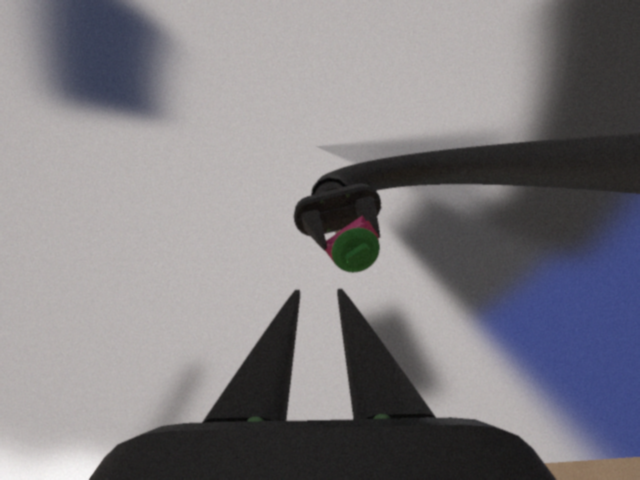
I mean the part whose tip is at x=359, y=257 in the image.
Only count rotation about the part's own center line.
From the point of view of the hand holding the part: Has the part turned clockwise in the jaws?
Yes
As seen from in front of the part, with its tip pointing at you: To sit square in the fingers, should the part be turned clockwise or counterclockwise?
Clockwise
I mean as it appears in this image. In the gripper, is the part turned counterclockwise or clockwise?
Counterclockwise
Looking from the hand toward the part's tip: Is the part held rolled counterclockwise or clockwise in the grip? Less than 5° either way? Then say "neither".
Clockwise
